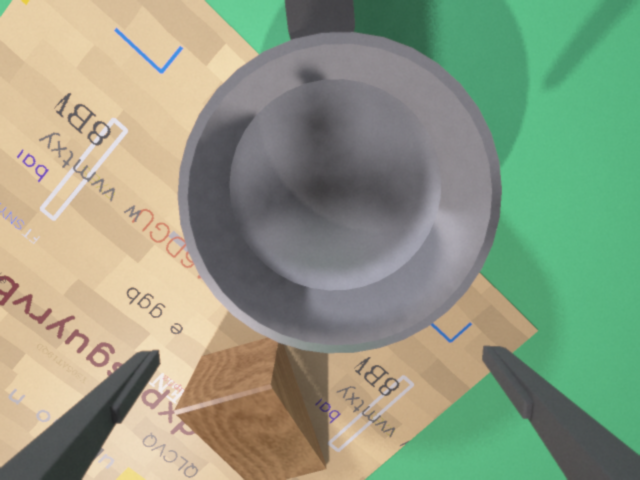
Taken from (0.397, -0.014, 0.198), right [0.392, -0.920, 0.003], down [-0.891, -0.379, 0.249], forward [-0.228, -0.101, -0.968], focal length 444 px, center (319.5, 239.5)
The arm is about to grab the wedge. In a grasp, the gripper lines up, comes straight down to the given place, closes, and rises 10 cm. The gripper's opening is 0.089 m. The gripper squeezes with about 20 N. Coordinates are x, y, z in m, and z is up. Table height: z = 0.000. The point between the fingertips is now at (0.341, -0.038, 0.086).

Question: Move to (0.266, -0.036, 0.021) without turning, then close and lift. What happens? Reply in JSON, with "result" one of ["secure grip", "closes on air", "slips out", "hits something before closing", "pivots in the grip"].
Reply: {"result": "secure grip"}
